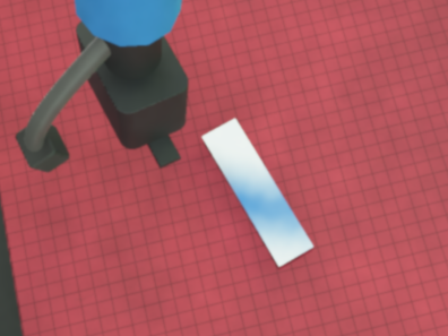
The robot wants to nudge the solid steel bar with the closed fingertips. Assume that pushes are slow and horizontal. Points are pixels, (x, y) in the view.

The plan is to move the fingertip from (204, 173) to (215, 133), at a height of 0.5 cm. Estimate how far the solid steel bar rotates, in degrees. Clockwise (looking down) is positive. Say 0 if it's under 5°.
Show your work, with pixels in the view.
In the view, it goes mostly up.
The center of mass is at (256, 193).
The push's line passes left of the center of mass.
Pushing up, left of the center of mass, turns it clockwise.
Answer: 12
